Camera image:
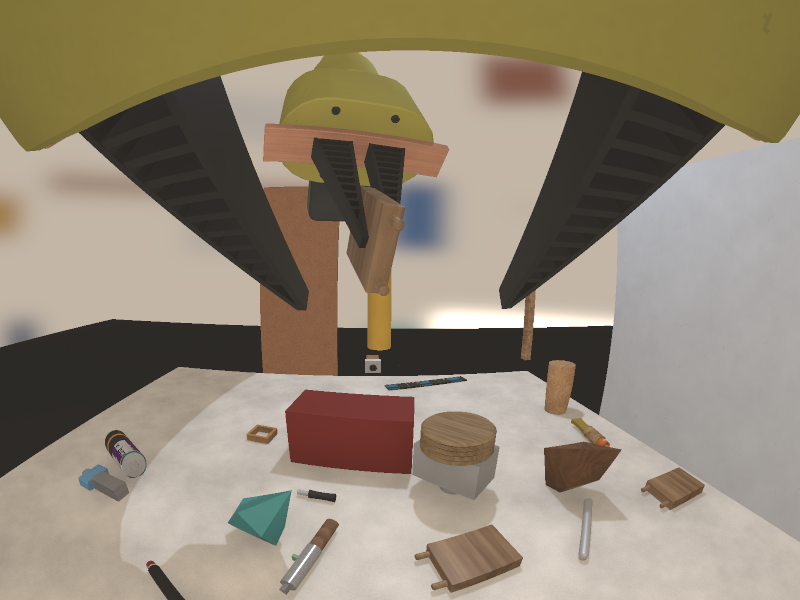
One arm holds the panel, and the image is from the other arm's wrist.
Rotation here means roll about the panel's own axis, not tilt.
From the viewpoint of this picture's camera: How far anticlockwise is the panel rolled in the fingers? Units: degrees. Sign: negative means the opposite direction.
-4

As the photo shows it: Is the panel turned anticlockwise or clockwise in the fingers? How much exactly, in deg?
4 degrees clockwise

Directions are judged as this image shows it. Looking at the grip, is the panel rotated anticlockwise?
No
